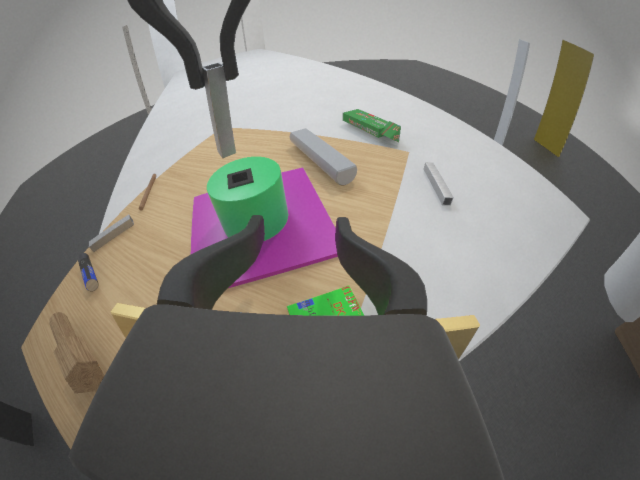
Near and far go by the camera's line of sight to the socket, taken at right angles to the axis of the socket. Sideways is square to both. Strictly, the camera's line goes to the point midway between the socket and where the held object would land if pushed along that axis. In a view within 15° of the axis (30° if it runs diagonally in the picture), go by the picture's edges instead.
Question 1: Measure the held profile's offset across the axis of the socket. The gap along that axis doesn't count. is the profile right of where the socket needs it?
no

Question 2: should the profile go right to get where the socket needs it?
yes

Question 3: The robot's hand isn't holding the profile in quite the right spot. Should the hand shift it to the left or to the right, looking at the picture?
It should shift it to the right.

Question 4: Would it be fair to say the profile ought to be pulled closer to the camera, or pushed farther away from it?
pushed

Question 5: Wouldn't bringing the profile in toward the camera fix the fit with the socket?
No

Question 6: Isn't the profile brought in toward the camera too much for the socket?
Yes

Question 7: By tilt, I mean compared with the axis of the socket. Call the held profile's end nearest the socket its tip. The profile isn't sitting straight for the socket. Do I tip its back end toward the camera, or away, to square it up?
Away

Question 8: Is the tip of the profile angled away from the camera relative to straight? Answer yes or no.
yes

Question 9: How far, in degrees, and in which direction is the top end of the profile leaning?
4° to the right
